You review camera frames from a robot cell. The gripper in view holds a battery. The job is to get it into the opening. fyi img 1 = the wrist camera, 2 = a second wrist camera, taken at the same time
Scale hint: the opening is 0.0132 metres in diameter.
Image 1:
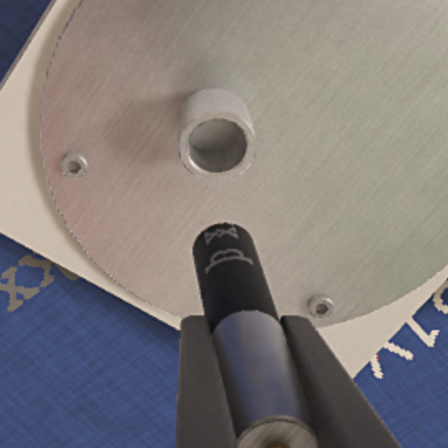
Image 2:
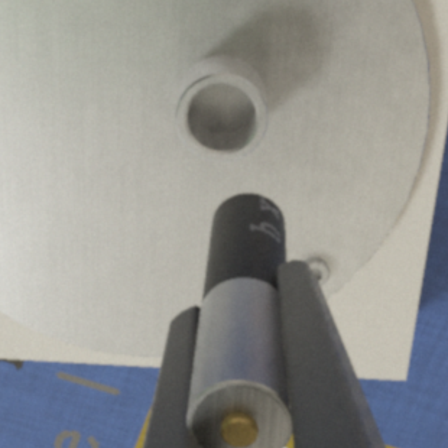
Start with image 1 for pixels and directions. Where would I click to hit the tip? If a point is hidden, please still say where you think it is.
(223, 248)

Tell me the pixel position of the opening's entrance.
(217, 147)

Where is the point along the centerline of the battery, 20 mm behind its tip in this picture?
(242, 323)

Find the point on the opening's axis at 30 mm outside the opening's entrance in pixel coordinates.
(230, 217)

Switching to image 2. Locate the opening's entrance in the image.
(221, 119)

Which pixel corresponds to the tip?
(248, 224)

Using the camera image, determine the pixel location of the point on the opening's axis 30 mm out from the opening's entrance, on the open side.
(221, 178)

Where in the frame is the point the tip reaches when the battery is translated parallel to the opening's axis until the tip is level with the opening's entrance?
(242, 124)

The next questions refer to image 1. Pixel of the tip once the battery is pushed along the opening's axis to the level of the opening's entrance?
(204, 135)

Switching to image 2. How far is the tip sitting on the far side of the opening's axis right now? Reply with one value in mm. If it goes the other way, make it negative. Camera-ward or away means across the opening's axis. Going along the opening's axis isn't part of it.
1

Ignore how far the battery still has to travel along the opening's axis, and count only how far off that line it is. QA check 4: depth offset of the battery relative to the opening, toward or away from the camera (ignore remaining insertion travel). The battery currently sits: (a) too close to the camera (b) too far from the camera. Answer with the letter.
b

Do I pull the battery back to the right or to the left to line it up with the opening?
left

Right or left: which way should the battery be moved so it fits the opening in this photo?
left

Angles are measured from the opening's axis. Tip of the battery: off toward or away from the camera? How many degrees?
Toward, 2°

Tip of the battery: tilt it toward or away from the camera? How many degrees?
Away, 2°

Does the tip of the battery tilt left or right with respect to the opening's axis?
right

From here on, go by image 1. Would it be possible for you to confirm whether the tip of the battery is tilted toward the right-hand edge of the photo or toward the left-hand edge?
It is tilted toward the left-hand edge.

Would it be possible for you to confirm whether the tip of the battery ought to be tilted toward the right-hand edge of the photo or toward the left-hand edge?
It ought to be tilted toward the right-hand edge.
